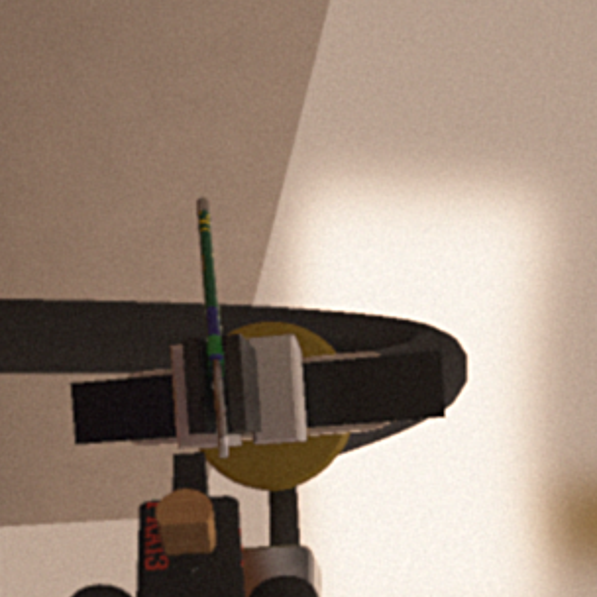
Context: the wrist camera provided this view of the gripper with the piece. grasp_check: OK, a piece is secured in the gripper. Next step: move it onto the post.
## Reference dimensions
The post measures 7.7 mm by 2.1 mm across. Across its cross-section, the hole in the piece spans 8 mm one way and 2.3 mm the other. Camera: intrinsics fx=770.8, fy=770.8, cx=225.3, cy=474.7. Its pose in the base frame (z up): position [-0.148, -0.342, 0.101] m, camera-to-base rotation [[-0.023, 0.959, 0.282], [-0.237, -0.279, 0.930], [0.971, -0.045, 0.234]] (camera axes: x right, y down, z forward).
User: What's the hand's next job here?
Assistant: Shift the piece 7.3 mm to the right and 3.9 mm further from the camera. Then guide it straight on.
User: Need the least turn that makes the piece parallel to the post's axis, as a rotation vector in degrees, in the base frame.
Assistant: [-1, -1, 1]
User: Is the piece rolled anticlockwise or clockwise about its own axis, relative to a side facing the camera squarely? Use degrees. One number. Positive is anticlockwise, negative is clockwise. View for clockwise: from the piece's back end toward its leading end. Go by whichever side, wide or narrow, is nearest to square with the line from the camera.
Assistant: 4
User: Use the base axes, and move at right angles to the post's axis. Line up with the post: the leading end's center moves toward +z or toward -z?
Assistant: +z
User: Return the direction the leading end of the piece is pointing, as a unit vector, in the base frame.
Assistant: [-0.52, 0.84, 0.15]
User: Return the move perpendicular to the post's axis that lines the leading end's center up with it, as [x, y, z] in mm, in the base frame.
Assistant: [2.7, 0.6, 7.8]
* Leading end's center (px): (191, 471)
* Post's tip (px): (223, 448)
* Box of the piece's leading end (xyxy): [172, 450, 209, 491]
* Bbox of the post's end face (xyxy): [220, 437, 225, 457]
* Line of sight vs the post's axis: 47 degrees
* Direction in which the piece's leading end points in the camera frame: [-0.04, -0.74, 0.67]
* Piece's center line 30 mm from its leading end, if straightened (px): (196, 592)
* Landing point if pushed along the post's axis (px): (189, 438)
